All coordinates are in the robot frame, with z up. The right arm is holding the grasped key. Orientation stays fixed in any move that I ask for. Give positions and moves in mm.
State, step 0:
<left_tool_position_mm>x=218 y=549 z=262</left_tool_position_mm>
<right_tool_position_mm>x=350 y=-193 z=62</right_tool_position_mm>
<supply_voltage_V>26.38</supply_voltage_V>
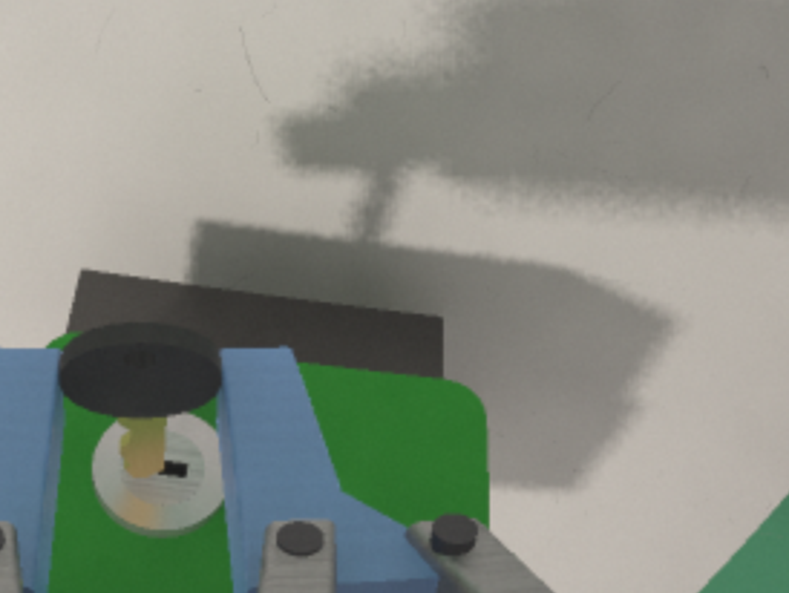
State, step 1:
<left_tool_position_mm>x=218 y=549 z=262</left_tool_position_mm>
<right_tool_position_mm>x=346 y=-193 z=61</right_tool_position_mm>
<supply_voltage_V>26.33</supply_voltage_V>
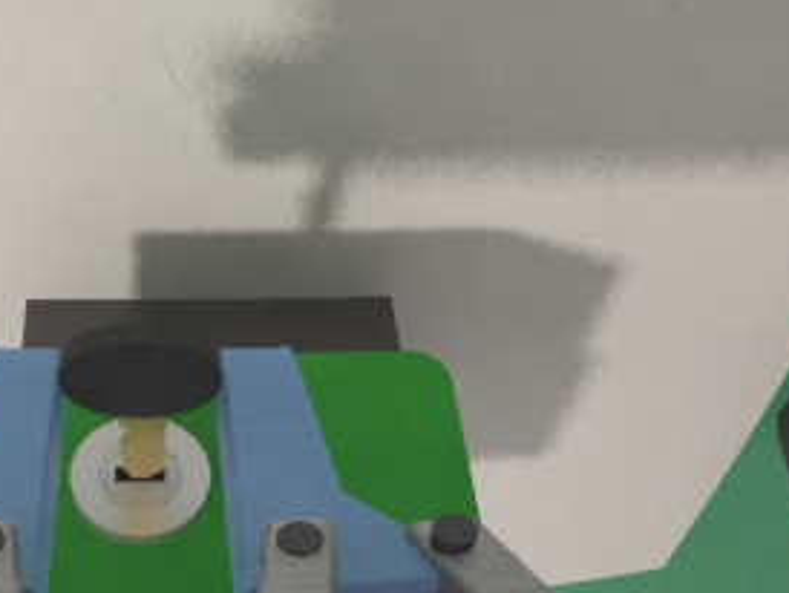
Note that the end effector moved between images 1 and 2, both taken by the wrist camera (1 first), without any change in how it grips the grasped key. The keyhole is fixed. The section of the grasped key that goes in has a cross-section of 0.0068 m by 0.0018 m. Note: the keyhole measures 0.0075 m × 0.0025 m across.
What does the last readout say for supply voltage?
26.33 V
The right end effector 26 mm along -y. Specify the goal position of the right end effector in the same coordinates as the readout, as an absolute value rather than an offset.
x=346 y=-219 z=61
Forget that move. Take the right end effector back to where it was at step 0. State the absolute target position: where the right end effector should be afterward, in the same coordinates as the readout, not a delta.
x=350 y=-193 z=62
